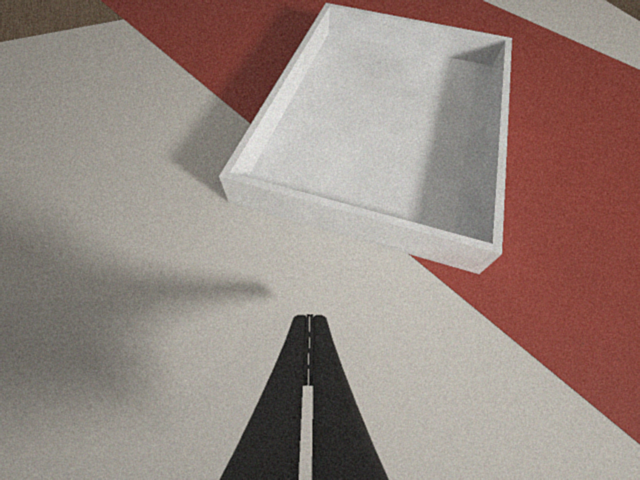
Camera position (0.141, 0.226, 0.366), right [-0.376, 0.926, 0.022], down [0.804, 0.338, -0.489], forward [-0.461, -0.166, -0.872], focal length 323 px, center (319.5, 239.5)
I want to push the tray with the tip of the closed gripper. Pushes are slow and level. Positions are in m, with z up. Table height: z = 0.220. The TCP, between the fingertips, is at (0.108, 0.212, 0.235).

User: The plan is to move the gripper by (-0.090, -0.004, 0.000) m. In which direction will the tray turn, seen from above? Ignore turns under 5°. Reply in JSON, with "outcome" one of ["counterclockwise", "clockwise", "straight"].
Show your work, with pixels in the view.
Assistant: The push goes from (309, 318) to (368, 163).
In the view, it goes mostly up.
The center of mass is at (385, 117). Projected to the push's height, it's at (388, 105).
The push's line passes through the center of mass.
Pushing up, through the center of mass, slides it with almost no turn.
Answer: {"outcome": "straight"}
